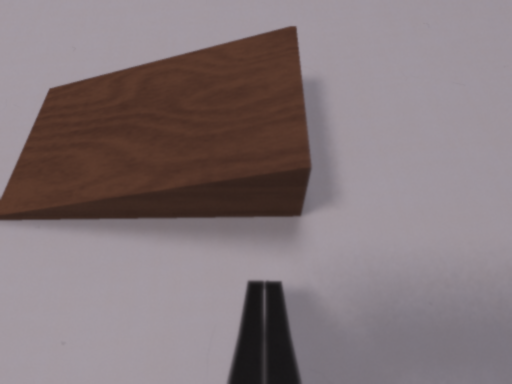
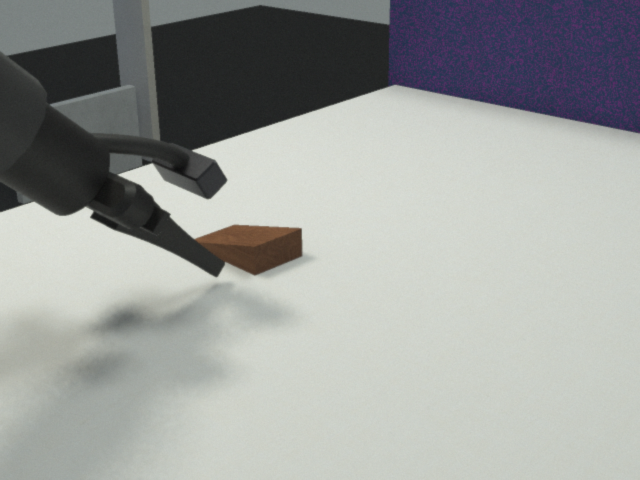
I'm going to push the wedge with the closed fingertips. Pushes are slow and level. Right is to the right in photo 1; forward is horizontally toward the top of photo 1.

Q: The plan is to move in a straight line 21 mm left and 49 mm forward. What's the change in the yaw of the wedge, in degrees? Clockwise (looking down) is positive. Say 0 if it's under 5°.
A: 0

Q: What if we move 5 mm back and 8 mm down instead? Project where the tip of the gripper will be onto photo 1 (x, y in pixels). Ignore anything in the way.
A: (264, 332)

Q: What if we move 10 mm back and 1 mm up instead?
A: (265, 349)
